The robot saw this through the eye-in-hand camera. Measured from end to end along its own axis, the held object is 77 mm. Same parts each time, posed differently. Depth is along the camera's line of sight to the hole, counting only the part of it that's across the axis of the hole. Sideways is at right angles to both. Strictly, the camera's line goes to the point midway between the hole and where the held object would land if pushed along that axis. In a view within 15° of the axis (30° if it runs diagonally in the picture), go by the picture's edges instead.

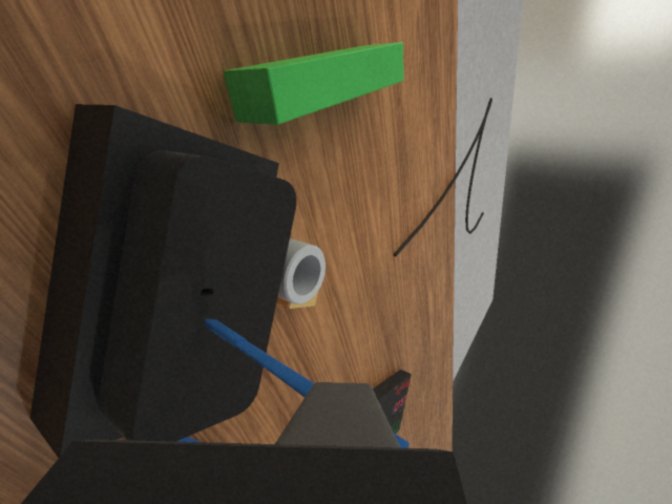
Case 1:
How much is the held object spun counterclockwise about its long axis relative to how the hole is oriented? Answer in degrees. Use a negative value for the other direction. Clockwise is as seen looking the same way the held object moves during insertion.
-1

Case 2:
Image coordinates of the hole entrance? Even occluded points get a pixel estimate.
(207, 292)

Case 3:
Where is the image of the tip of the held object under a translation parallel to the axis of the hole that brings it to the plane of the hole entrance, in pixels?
(202, 318)

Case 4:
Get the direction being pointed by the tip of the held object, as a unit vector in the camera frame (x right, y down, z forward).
[-0.80, -0.30, 0.53]

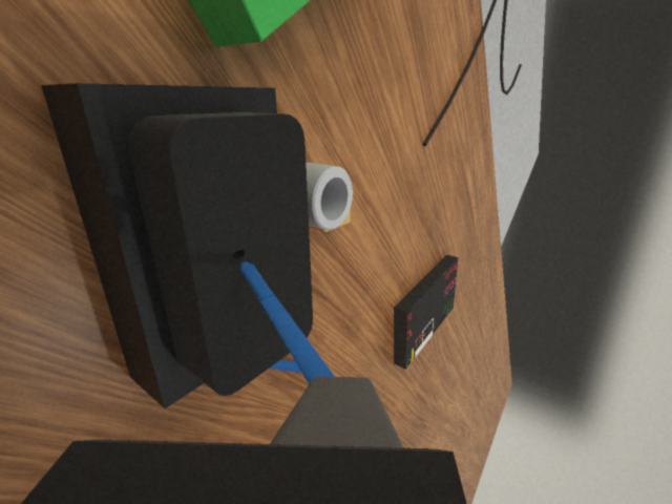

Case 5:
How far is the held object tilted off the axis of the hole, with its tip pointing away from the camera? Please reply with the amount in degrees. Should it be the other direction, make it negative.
0

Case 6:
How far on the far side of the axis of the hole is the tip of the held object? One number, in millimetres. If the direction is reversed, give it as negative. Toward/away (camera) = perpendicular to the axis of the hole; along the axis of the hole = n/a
+1.9

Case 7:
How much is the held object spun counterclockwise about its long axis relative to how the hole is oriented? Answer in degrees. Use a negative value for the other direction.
+5

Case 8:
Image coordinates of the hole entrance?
(238, 254)

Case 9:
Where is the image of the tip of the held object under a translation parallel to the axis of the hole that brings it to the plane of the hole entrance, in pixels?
(240, 262)

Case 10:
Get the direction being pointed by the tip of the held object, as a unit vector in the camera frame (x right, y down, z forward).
[-0.57, -0.60, 0.55]

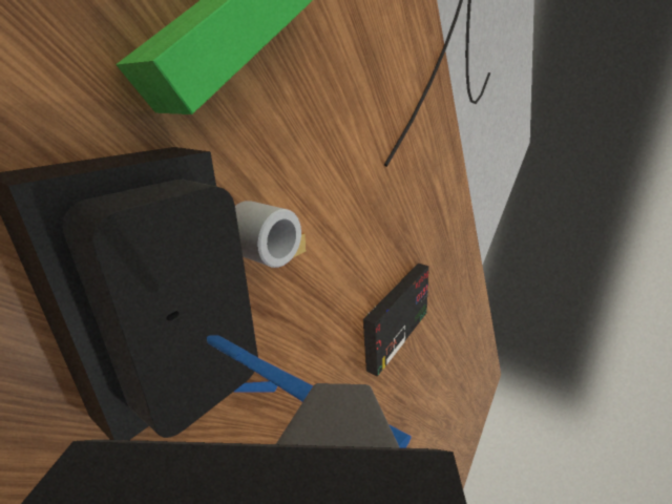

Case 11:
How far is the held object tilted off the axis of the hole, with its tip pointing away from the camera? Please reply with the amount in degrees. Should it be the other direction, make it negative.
+3

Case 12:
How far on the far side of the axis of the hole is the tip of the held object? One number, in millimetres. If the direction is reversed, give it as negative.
-0.1

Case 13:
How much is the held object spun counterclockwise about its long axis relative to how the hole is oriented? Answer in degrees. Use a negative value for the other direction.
-15

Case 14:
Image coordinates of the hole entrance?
(172, 315)

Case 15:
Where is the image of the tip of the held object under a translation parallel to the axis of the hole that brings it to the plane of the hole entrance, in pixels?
(172, 315)

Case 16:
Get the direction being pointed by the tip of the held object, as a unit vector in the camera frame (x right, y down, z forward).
[-0.80, -0.20, 0.57]

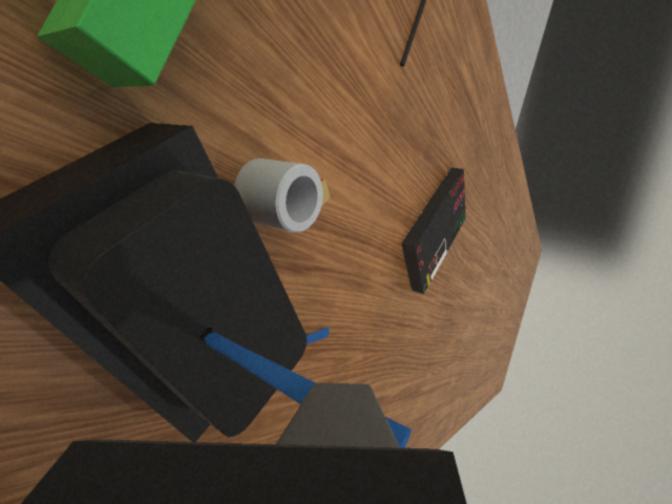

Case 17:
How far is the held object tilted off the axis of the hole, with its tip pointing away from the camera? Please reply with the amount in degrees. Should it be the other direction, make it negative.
+2

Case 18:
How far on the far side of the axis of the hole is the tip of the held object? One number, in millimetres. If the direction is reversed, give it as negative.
+1.1

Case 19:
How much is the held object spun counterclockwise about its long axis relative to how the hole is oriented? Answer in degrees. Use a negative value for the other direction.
-1

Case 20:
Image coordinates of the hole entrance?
(206, 334)

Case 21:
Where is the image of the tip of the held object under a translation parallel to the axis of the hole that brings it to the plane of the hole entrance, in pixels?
(207, 336)

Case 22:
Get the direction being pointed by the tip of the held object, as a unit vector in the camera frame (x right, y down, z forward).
[-0.81, -0.20, 0.56]

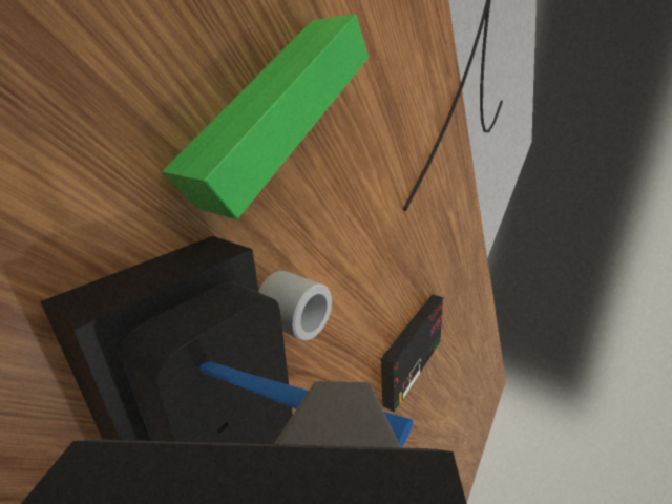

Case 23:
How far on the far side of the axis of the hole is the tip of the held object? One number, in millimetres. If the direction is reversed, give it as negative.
-31.3

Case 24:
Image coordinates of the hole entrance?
(223, 427)

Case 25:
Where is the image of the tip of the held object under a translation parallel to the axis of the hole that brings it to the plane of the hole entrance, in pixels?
(202, 365)

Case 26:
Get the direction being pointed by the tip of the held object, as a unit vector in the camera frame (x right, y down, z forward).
[-0.84, -0.03, 0.55]
